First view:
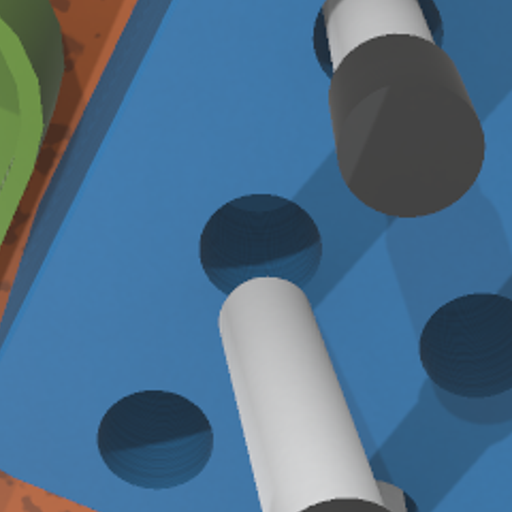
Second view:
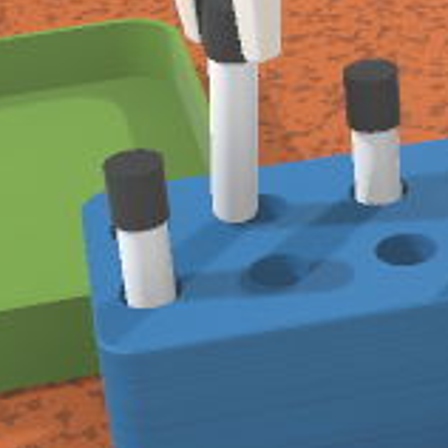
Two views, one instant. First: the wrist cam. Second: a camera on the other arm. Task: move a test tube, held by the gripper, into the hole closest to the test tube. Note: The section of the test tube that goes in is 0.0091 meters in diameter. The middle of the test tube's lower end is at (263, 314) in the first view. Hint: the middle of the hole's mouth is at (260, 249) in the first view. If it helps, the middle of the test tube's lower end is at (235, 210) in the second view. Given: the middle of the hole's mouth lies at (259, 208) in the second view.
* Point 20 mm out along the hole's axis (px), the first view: (263, 359)
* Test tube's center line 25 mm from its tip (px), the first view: (310, 467)
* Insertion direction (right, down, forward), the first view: [0.01, -0.34, 0.94]
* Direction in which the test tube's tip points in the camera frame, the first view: [-0.13, -0.33, 0.94]
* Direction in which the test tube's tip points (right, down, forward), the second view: [-0.01, 0.85, 0.52]
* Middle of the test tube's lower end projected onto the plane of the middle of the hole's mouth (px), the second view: (236, 219)
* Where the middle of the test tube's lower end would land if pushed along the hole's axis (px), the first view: (263, 303)

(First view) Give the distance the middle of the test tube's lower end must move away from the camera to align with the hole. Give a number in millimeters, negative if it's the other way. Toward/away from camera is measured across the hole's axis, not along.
-6

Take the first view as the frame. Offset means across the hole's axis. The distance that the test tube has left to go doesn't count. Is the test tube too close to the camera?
No.

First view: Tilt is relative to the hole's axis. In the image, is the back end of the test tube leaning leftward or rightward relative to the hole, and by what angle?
Rightward, 8°

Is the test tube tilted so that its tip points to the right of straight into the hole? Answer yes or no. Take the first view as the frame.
no

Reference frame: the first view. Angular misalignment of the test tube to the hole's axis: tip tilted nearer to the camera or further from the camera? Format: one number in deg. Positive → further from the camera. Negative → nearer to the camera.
0

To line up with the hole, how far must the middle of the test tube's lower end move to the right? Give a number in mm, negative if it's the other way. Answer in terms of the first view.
0

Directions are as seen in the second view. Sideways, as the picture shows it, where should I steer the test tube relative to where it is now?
Further right

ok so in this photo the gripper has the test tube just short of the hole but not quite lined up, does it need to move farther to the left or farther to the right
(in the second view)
farther to the right

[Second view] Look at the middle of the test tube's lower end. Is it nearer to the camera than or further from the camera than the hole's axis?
Nearer

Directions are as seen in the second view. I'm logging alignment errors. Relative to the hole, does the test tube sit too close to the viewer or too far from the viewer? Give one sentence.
It sits too close to the viewer.
